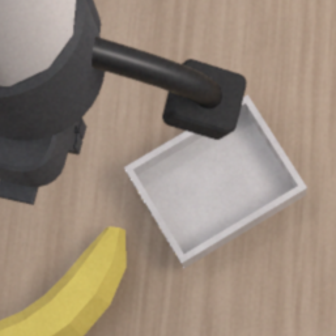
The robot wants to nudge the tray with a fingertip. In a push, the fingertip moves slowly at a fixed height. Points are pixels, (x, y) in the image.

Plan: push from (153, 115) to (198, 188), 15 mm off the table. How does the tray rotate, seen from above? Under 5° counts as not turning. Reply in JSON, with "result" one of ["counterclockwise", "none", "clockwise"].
{"result": "counterclockwise"}
